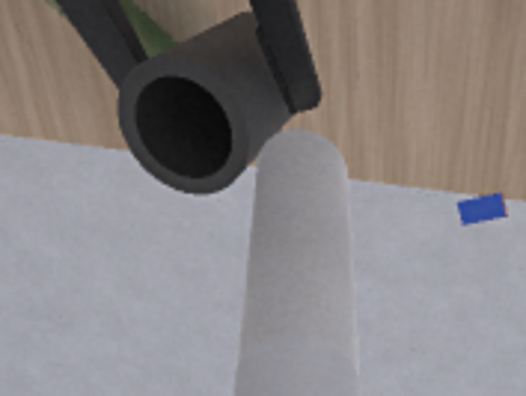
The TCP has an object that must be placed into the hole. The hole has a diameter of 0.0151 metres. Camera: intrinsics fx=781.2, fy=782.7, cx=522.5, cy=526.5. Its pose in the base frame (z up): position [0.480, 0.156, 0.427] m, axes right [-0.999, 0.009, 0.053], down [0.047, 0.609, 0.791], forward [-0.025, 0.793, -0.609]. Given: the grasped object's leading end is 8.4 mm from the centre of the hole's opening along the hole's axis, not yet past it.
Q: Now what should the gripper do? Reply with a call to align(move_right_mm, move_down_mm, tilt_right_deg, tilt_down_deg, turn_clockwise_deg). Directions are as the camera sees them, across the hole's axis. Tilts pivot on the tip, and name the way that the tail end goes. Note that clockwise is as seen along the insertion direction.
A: align(-20.0, -4.4, -9, -10, 0)
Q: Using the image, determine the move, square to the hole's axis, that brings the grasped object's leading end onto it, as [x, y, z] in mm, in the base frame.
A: [19.9, -4.5, -1.6]
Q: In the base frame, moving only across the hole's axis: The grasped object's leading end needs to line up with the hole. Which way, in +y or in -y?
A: -y
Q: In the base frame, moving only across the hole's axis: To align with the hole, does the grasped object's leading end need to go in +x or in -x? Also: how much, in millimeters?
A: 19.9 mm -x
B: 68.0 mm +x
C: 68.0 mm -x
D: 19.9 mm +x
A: D
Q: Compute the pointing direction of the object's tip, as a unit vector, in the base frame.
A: [0.12, 0.05, -0.99]
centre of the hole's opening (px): (184, 129)
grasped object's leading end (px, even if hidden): (303, 171)
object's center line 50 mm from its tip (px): (299, 370)
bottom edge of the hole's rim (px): (196, 178)
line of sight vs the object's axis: 25°
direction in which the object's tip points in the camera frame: [-0.17, -0.75, 0.64]
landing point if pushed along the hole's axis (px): (313, 157)
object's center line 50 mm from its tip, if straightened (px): (213, 303)
